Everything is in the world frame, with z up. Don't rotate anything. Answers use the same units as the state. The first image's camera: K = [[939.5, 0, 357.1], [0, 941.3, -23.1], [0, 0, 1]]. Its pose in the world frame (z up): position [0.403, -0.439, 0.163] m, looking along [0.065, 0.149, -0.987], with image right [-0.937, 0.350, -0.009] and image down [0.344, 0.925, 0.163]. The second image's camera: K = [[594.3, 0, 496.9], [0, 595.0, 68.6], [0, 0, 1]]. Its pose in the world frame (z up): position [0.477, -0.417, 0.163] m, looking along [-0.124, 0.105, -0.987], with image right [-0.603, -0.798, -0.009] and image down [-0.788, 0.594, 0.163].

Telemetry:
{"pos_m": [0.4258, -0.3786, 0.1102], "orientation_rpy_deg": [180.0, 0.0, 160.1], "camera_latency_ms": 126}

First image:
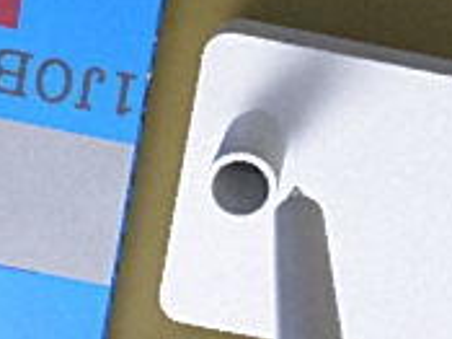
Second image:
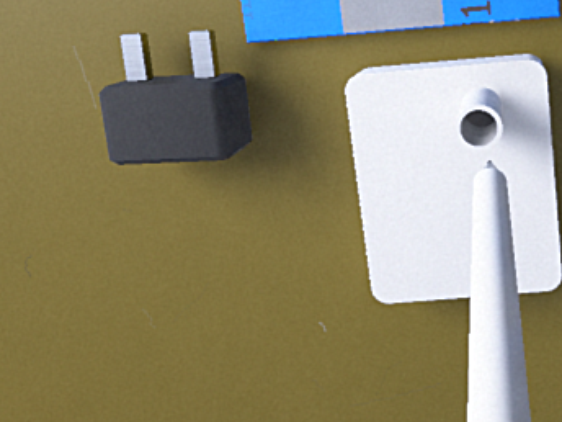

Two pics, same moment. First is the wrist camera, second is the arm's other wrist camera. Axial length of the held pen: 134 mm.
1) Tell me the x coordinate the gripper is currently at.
0.4258 m
